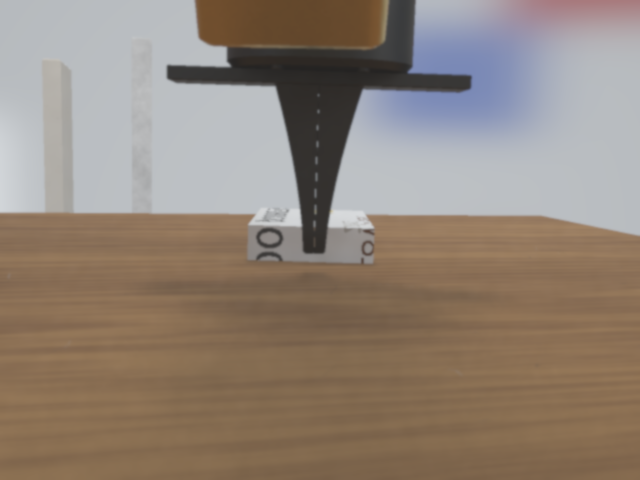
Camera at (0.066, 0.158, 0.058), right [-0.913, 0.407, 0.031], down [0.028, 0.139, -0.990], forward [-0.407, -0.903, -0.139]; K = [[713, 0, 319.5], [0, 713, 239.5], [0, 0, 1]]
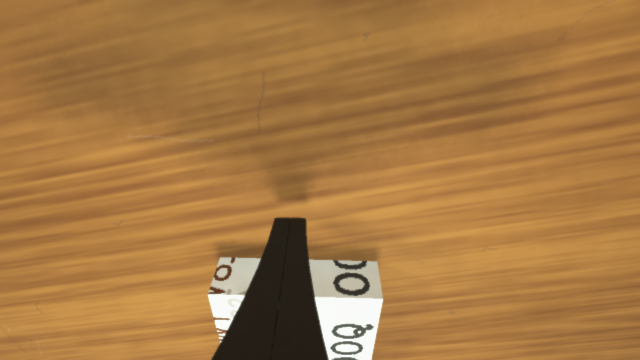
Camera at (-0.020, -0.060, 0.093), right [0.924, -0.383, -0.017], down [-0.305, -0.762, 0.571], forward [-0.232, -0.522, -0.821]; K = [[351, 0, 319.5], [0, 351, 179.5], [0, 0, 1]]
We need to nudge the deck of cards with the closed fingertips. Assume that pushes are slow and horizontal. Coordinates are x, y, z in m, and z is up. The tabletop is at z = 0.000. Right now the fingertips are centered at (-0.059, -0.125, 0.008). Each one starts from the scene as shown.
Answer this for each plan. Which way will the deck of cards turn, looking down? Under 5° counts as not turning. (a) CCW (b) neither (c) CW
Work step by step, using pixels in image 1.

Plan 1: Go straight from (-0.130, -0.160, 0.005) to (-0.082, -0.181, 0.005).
Center of mass: (311, 232)
Path: (411, 245) to (312, 242)
Looking along the push, its line passes 0.008 m left of the center of mass.
Pushing on the left turns it clockwise.
Answer: c

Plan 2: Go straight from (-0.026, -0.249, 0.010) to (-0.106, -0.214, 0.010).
Center of mass: (311, 232)
Path: (175, 218) to (327, 223)
Looking along the push, its line passes 0.031 m left of the center of mass.
Pushing on the left turns it clockwise.
Answer: c

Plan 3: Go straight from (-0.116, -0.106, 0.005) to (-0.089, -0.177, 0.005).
Center of mass: (311, 232)
Path: (445, 262) to (326, 242)
The line of the push goes through the center of mass.
The fingertip meets that side 46° from head-on, so it slides along it, and the force ends up left of the center of mass.
That turns it clockwise.
Answer: c
